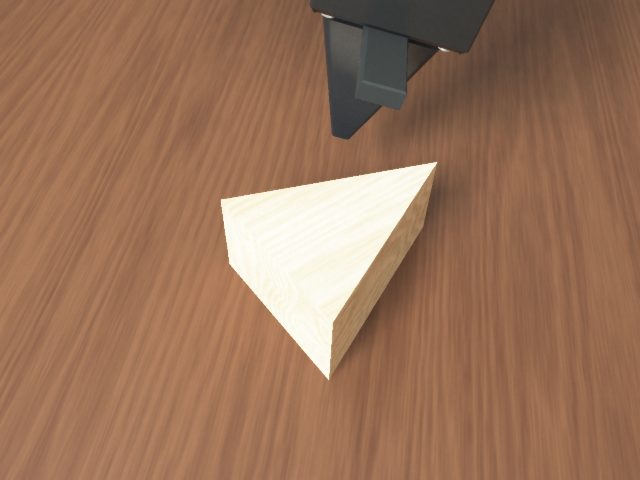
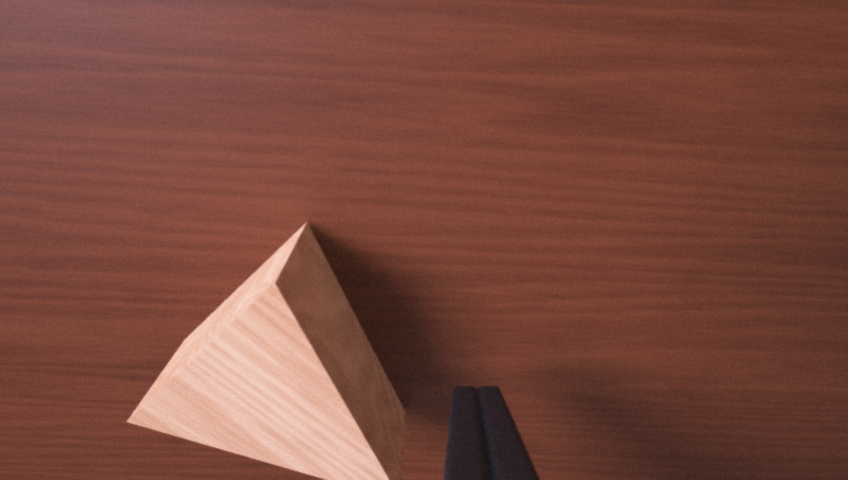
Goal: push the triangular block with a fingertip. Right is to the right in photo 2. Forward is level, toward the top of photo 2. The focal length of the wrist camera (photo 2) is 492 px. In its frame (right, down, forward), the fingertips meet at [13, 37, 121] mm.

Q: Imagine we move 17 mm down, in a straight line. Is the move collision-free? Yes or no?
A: Yes

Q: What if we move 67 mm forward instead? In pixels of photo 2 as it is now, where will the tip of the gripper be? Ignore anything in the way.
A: [491, 116]

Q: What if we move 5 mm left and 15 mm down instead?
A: [450, 353]
